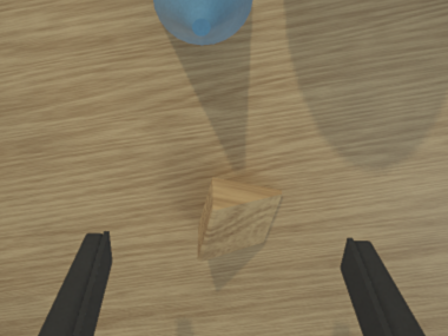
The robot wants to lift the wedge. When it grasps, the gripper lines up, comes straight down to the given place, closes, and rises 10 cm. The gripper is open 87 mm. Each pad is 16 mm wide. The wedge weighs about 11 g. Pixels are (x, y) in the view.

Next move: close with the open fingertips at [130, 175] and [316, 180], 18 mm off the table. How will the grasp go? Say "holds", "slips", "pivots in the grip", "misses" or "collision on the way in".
misses
